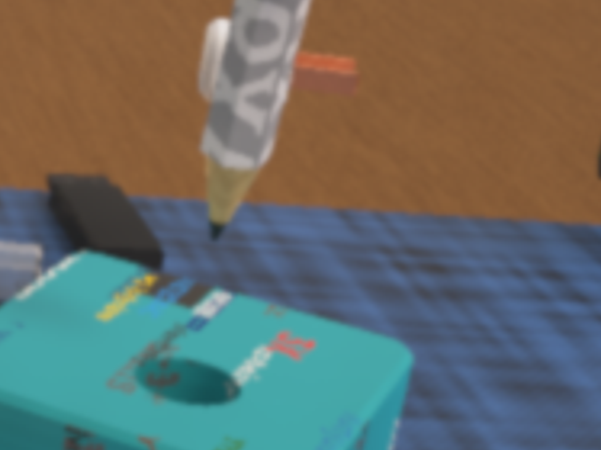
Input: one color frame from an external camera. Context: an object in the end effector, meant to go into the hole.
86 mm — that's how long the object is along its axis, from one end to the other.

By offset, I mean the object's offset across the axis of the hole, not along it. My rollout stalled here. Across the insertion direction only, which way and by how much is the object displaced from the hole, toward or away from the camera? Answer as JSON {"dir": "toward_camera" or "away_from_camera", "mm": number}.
{"dir": "away_from_camera", "mm": 4.2}
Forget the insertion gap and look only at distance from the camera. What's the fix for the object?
Move it toward the camera.
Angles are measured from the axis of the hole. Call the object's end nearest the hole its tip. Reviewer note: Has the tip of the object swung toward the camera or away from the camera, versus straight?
The tip has swung 11° away from the camera.
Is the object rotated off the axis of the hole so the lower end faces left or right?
Left
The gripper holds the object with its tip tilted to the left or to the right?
The tip is tilted to the left.
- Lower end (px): [214, 239]
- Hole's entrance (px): [187, 381]
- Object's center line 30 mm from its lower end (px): [259, 52]
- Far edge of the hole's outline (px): [191, 359]
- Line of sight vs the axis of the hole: 65°
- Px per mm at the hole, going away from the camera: 2.9
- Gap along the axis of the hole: 20.9 mm
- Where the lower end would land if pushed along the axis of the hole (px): [189, 369]
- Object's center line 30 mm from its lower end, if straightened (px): [252, 37]
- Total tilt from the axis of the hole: 11°
